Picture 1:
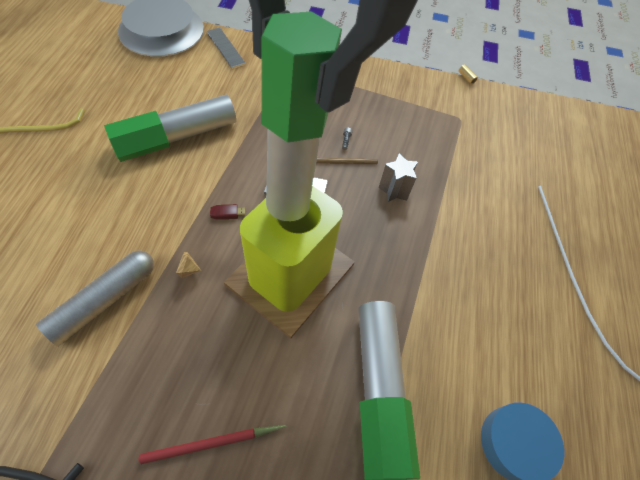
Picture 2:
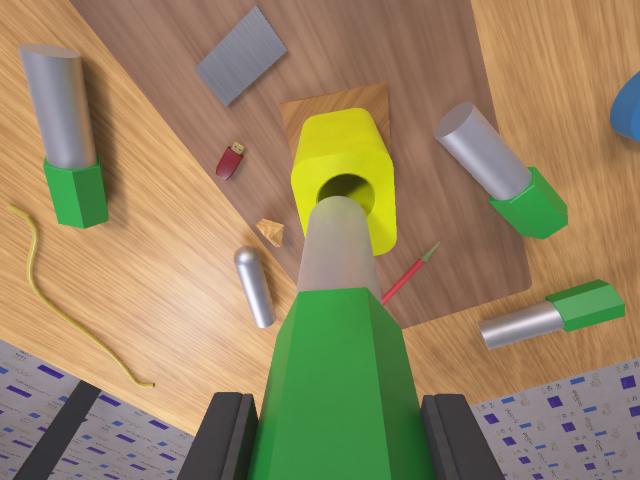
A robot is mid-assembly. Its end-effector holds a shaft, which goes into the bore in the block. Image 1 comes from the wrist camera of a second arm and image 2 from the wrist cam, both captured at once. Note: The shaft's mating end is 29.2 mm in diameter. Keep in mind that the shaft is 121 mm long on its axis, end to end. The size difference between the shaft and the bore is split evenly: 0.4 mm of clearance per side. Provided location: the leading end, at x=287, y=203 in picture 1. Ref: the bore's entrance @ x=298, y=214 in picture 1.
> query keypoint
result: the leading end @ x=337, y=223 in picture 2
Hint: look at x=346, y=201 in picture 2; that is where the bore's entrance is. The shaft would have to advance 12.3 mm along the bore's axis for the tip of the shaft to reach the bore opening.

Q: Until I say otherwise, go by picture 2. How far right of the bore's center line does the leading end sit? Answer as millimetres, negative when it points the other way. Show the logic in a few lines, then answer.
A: Leading end at x=337, y=223, bore at x=346, y=201
Gap along the axis ≈ 12.3 mm
Pushed straight in, it lands at x=336, y=210
Its miss has a component of 10.3 px left
Scale that way ≈ 1.9 px/mm
Offset = 10.3 / 1.9 = 5.4 mm
=> -5.4
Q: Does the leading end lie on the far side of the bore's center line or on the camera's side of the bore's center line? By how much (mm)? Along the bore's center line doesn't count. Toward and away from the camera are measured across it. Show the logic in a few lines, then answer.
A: Picture 2: leading end at x=337, y=223, bore at x=346, y=201
Picture 1: leading end at x=287, y=203, bore at x=298, y=214
Let g be the gap along the axis, d the offset away from picture 2's camera, and s the offset to the right in picture 2
s ≈ -5.4 mm
In picture 2 it looks 10.1 mm out along the axis: 0.47 g + 0.88 d + 0.03 s = 10.1
In picture 1 it looks 6.6 mm out along the axis: 0.55 g - 0.63 d - 0.55 s = 6.6
Solving: g = 12.4 mm, d = 5.0 mm
=> far side, 5.0 mm
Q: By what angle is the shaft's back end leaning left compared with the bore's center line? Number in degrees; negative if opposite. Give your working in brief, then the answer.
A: Leading end at x=337, y=223
50 mm back along its center line: x=337, y=286
If it were straight, that would be at x=341, y=295
The difference has a component of 2.5 px left
At about 2.74 px/mm, that's 2.5 / 2.74 = 0.9 mm
Its back end leans asin(0.9 / 50) = 1° that way, so its leading end points right
=> +1
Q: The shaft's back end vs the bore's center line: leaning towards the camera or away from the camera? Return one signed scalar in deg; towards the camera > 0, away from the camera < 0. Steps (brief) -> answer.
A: Leading end at x=337, y=223
50 mm back along its center line: x=337, y=286
If it were straight, that would be at x=341, y=295
The difference has a component of 8.8 px towards the camera
At about 1.99 px/mm, that's 8.8 / 1.99 = 4.4 mm
Its back end leans asin(4.4 / 50) = 5° that way, so its leading end points away from the camera
=> +5
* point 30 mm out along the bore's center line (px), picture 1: x=299, y=188
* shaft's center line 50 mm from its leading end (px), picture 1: x=292, y=149
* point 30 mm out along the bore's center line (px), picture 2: x=349, y=233
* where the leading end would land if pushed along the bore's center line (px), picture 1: x=287, y=213
